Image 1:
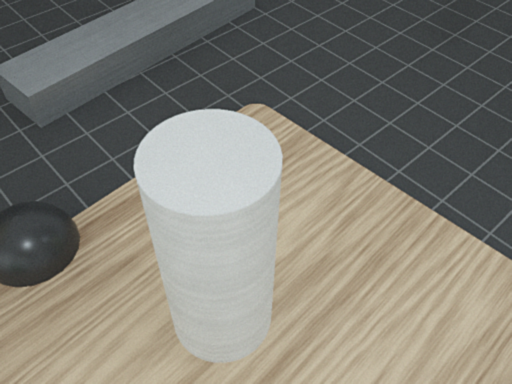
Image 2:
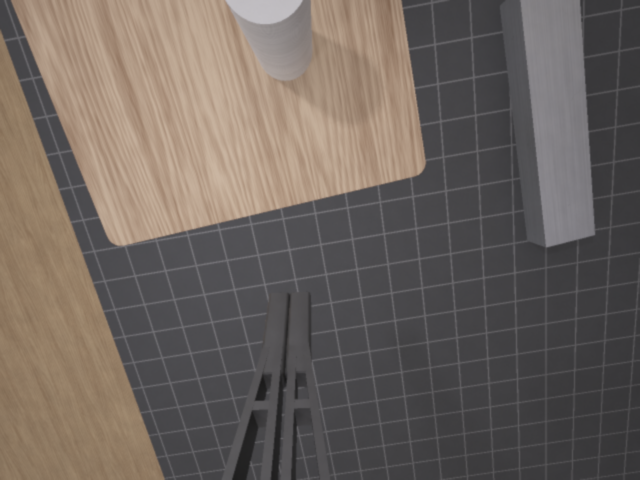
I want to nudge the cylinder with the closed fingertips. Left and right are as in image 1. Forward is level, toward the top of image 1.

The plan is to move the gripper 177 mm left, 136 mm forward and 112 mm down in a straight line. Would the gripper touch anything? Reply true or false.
false
